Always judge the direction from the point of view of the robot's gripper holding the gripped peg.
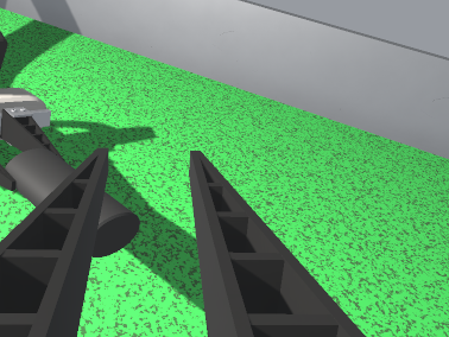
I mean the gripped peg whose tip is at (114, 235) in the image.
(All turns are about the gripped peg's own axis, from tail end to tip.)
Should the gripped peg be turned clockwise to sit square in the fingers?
No
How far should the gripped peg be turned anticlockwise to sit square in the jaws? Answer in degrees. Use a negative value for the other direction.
4.5
